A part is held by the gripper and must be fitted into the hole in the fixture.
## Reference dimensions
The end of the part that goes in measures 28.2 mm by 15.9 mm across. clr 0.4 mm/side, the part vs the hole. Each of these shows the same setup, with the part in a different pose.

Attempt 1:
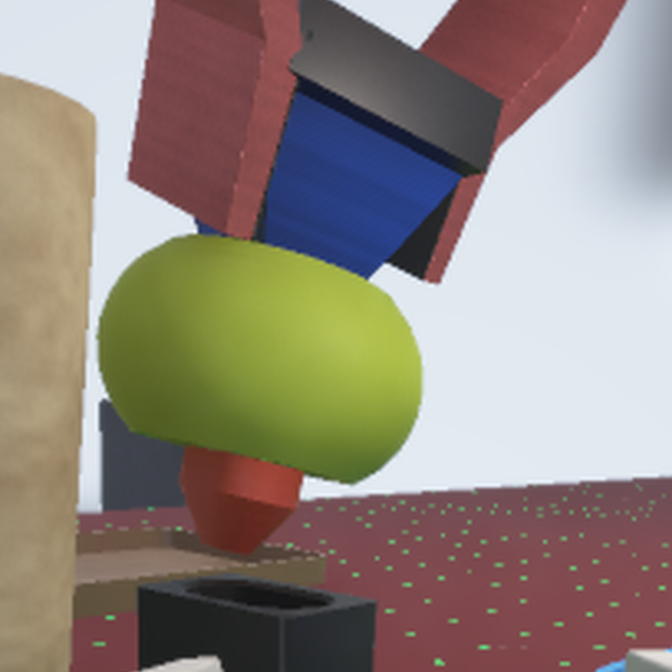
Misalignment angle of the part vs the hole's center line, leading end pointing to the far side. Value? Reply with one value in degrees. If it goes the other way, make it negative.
-4
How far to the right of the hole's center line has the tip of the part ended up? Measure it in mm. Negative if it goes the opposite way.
-5.5
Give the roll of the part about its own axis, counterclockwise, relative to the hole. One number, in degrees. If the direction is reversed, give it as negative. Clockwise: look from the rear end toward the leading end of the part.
-20
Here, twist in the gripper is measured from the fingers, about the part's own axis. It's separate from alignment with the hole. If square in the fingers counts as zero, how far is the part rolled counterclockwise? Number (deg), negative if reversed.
-21
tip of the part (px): (225, 548)
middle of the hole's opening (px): (256, 593)

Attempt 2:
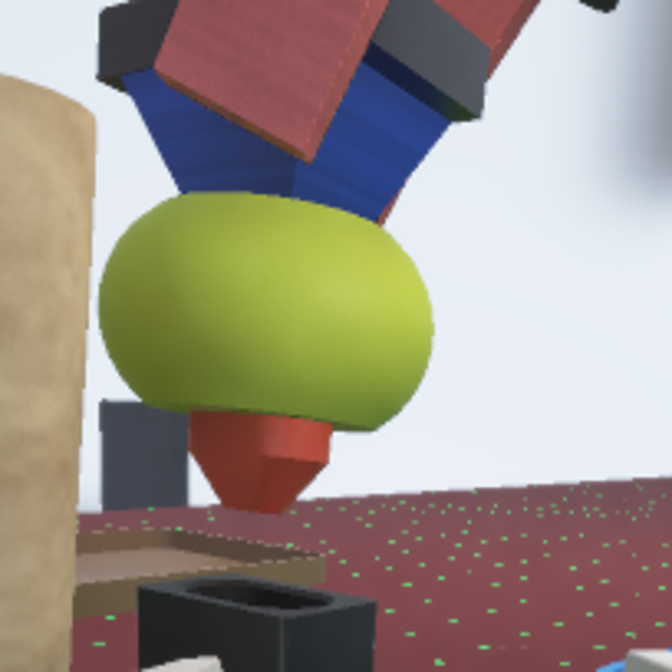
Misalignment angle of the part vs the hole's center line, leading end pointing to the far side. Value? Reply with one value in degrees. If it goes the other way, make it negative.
-4
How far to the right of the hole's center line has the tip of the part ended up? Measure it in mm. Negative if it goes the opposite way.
-0.9
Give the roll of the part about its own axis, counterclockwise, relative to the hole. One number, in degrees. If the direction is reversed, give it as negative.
0
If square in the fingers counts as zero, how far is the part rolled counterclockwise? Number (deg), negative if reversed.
-30
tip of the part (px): (252, 511)
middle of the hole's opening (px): (256, 593)

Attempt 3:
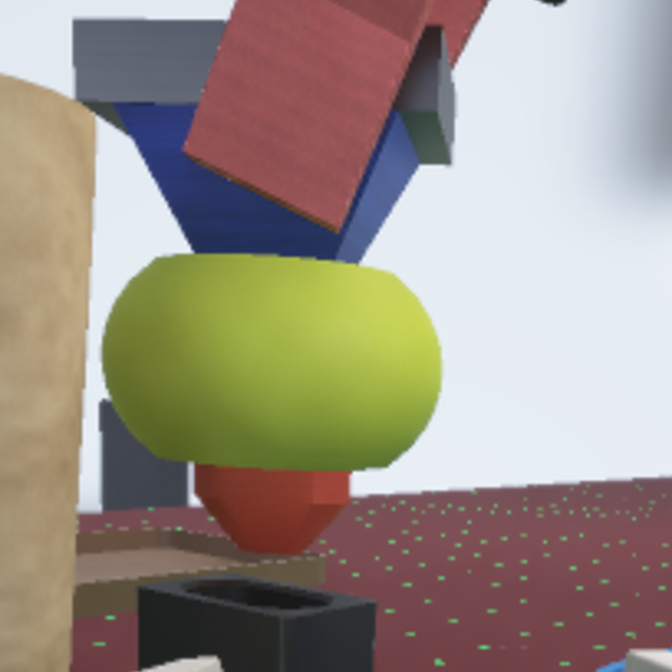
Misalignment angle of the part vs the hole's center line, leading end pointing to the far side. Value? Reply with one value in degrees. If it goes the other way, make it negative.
+1
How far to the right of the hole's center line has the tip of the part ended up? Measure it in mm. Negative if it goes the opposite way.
+2.4
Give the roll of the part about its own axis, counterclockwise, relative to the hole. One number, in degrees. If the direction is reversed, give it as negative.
+30
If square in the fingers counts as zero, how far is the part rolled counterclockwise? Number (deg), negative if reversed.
-7
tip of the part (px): (270, 550)
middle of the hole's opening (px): (256, 593)

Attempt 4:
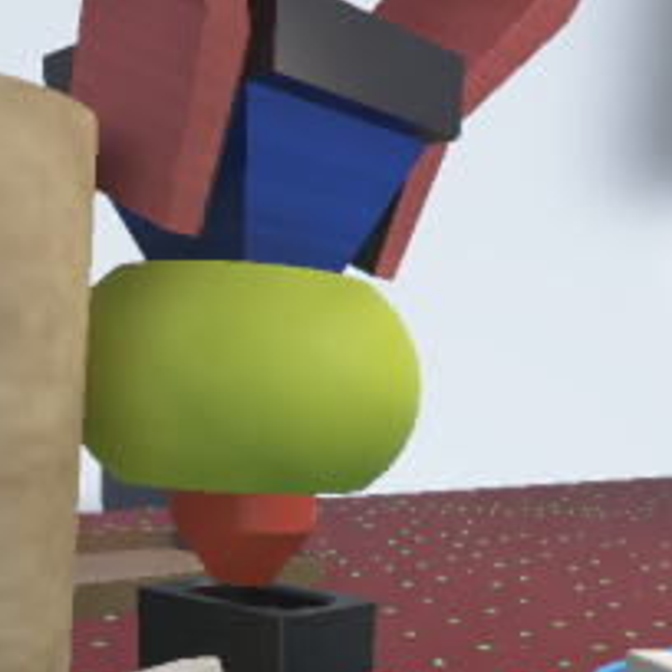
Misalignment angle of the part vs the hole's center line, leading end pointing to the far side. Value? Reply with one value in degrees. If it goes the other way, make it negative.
0
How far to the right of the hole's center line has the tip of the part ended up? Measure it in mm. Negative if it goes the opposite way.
-2.7
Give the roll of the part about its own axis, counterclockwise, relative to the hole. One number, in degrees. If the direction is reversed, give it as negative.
-6
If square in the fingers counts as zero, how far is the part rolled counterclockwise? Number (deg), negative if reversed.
-6
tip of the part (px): (240, 580)
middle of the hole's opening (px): (256, 593)

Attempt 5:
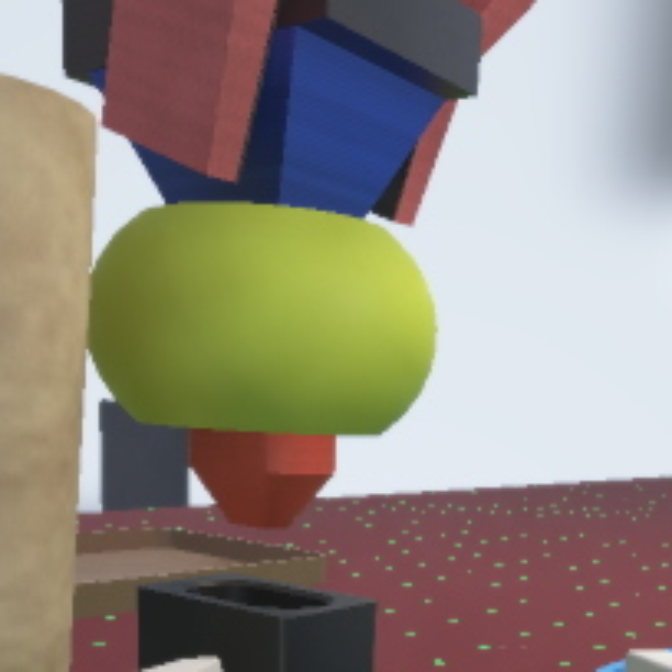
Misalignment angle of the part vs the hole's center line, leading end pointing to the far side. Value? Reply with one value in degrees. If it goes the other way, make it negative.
0
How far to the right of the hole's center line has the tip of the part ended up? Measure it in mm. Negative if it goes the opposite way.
+0.2
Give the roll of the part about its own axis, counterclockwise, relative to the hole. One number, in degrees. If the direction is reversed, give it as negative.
0
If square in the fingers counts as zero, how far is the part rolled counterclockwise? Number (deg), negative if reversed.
0
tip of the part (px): (258, 524)
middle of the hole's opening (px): (256, 593)

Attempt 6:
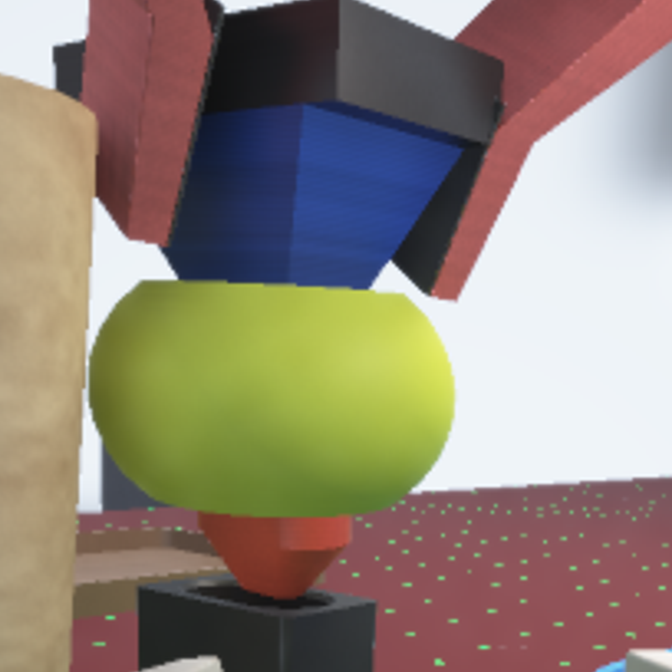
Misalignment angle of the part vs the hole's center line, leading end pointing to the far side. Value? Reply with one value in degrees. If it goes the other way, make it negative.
+5
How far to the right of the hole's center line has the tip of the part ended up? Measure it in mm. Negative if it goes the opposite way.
+2.8
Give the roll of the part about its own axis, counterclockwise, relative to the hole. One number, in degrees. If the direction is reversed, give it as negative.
-1
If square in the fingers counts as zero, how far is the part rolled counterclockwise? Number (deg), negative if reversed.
+18
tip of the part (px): (272, 589)
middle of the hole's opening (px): (256, 593)

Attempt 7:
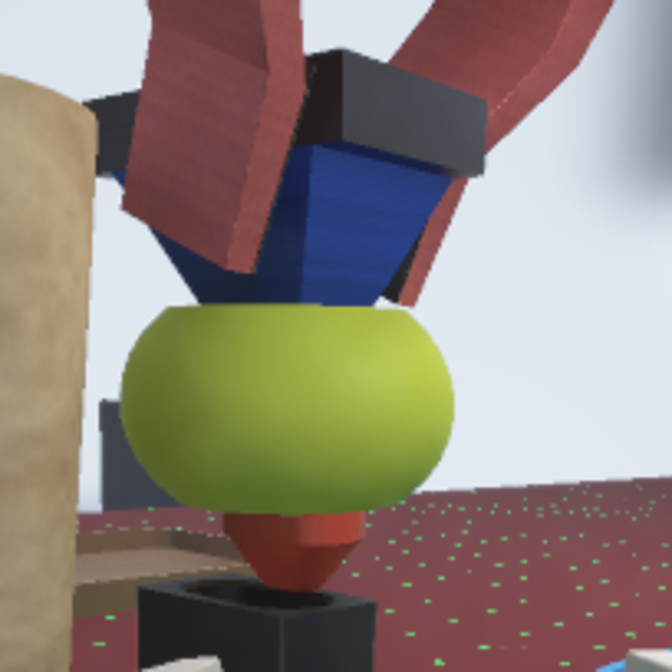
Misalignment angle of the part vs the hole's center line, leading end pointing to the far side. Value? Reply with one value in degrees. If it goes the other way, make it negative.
+3
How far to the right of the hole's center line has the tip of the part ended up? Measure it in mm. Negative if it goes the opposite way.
+6.5
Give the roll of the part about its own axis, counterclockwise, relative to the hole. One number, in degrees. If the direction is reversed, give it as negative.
0
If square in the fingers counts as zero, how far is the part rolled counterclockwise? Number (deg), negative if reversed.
-2
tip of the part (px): (292, 585)
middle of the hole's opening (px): (256, 593)

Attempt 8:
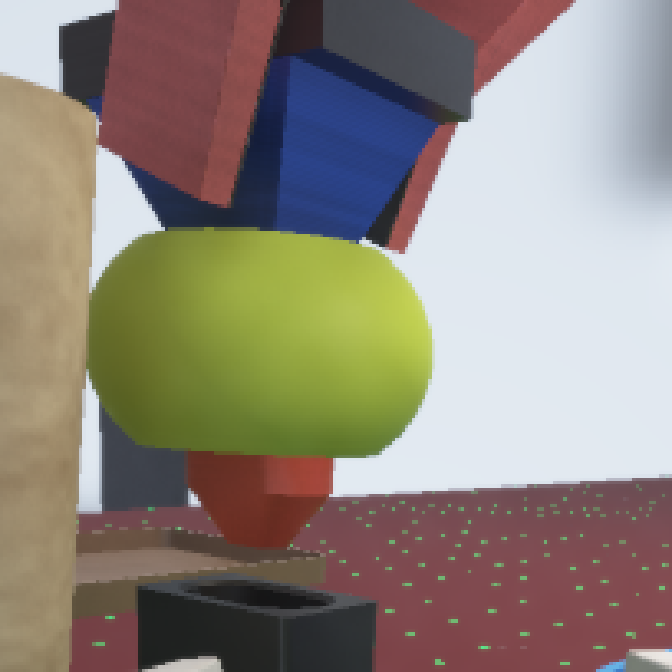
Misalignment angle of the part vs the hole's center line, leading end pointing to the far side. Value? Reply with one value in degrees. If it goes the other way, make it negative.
0
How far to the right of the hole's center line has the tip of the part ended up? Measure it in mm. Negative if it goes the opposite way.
0.0
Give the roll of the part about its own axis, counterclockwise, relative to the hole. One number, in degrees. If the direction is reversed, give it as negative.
0
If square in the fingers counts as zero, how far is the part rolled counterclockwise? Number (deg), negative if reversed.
0
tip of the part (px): (257, 544)
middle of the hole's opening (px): (256, 593)
